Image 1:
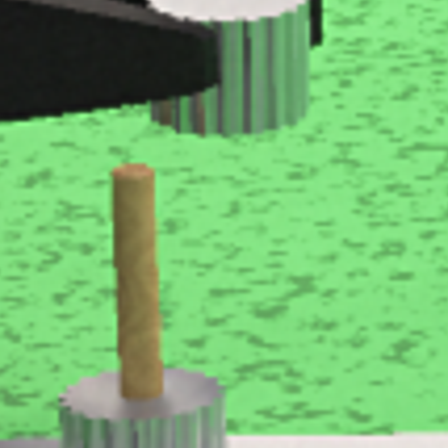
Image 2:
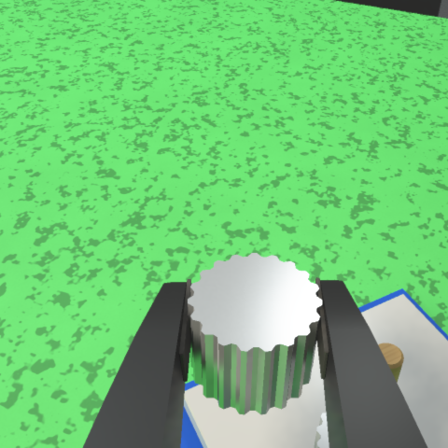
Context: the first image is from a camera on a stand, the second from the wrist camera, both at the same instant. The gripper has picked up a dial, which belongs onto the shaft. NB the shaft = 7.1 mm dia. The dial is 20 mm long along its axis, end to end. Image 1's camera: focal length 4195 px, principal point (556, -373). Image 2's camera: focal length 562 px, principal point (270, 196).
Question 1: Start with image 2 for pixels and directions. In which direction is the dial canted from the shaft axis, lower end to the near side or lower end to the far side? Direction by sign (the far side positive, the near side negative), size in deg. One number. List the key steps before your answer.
If it were straight, the dial would be seen about 35° from end-on
It's seen about 38° from end-on
Its tail end leans 38 - 35 = 3° to the far side, so its lower end points to the near side
Final answer: -3
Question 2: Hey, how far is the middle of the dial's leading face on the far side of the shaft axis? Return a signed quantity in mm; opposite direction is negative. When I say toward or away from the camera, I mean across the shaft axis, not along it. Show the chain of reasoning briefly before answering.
Image 2: lower end at (252, 360), shaft at (388, 353)
Image 1: lower end at (229, 112), shaft at (131, 168)
Let g be the gap along the axis, d the offset away from image 2's camera, and s the offset to the right in image 2
s ≈ -30.0 mm
In image 2 it looks -10.7 mm out along the axis: 0.62 g + 0.77 d + 0.14 s = -10.7
In image 1 it looks 8.3 mm out along the axis: 0.96 g - 0.21 d - 0.18 s = 8.3
Solving: g = 1.0 mm, d = -9.2 mm
Final answer: -9.2
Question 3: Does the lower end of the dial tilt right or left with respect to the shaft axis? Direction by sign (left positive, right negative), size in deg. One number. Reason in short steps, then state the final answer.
Lower end at (252, 360)
10 mm back along its center line: (253, 330)
If it were straight, that would be at (252, 332)
The difference has a component of 0.5 px right
At about 4.7 px/mm, that's 0.5 / 4.7 = 0.1 mm
Its tail end leans asin(0.1 / 10) = 1° that way, so its lower end points left
Final answer: +1
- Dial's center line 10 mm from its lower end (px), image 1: (228, 55)
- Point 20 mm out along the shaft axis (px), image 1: (126, 47)
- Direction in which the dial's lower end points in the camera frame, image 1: [0.00, 0.98, 0.19]
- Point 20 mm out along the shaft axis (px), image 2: (404, 294)
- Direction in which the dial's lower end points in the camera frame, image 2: [-0.05, 0.81, 0.58]
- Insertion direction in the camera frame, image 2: [-0.03, 0.78, 0.62]
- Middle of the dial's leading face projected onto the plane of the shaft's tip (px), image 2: (252, 363)
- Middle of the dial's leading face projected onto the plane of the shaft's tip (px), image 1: (229, 118)
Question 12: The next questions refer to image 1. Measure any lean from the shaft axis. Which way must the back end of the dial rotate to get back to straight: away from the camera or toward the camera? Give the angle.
Away from the camera, 2°
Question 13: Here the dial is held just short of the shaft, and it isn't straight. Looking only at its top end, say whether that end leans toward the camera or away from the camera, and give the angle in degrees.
Toward the camera, 2°
